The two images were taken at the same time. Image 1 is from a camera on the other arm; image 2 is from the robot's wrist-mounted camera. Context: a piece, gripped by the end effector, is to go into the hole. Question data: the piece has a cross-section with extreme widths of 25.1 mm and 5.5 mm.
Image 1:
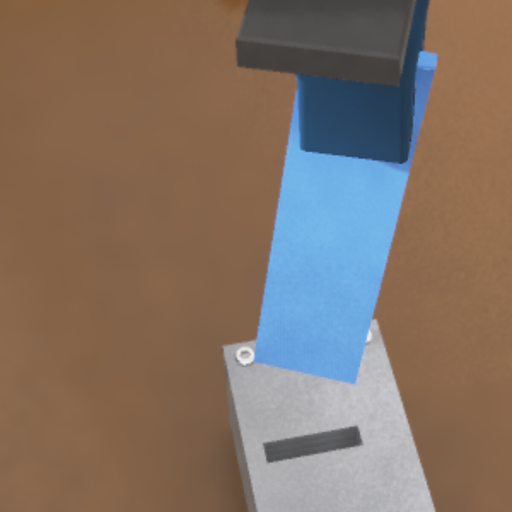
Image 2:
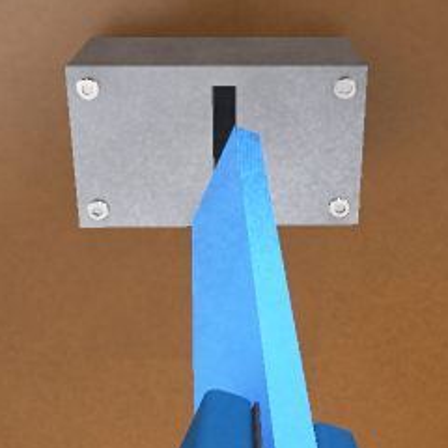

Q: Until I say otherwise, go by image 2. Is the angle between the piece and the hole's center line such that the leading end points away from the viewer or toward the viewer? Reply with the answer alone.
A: Toward
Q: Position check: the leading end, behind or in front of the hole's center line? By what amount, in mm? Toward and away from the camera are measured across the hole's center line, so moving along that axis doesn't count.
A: 1.6 mm in front
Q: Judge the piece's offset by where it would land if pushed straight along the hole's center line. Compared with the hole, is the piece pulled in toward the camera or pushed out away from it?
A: Pulled in
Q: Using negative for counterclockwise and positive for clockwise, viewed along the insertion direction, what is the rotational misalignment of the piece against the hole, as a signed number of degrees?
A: +22.4°
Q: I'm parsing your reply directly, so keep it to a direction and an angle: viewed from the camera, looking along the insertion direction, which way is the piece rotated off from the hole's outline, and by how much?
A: clockwise 22.4°
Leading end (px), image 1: (306, 365)
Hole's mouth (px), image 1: (313, 444)
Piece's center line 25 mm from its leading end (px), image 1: (320, 296)
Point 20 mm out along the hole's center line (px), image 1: (312, 402)
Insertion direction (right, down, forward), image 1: [-0.01, 0.64, 0.77]
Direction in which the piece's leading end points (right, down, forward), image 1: [-0.14, 0.69, 0.71]
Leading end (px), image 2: (224, 178)
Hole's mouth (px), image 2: (224, 134)
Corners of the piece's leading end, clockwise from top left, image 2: (234, 125), (258, 133), (215, 228), (191, 220)
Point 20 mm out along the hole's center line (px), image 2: (224, 159)
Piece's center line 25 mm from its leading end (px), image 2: (230, 243)
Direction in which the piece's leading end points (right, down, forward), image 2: [-0.08, -0.52, 0.85]
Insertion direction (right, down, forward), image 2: [-0.04, -0.39, 0.92]
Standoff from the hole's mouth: 36.8 mm
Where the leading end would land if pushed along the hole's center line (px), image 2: (224, 128)
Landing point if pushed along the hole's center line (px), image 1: (307, 445)
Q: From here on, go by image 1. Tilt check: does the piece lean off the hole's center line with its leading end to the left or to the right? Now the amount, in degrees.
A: 7.9 deg left
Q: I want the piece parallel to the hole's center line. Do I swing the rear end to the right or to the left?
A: Left
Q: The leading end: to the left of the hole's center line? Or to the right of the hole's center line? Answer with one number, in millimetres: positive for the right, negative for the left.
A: -1.6
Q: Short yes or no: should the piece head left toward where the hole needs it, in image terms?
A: No
